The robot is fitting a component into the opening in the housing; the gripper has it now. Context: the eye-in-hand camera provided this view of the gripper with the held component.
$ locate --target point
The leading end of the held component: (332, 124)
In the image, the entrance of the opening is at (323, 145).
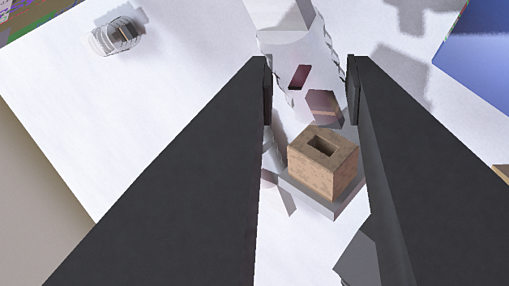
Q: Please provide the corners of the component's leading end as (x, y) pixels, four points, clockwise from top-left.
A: (322, 118), (345, 120), (341, 129), (318, 127)

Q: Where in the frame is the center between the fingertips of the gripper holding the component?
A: (309, 72)

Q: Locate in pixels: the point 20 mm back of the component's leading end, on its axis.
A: (309, 73)

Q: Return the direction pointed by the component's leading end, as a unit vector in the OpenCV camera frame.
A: [0.33, 0.68, 0.65]

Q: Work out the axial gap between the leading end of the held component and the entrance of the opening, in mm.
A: 10.9

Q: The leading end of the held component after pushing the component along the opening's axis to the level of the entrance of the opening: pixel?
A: (331, 149)

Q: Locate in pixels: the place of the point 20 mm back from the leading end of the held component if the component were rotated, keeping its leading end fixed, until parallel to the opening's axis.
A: (333, 70)

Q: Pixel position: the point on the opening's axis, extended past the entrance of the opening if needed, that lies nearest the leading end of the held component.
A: (323, 120)

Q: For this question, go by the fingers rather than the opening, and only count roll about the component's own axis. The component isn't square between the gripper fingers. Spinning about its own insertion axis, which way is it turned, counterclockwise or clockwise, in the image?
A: clockwise

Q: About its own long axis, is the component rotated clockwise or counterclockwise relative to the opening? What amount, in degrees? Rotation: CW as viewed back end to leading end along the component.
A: 16 deg counterclockwise

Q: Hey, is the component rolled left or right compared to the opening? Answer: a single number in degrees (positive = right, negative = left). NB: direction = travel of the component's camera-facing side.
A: +16

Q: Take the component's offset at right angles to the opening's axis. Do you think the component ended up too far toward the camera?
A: Yes

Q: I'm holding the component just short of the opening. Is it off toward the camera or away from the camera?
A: It's off toward the camera.

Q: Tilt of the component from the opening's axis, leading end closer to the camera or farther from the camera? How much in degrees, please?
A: 1 deg farther

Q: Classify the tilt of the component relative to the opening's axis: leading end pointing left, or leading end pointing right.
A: Right

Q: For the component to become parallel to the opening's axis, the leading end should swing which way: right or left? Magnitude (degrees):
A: 17 deg left
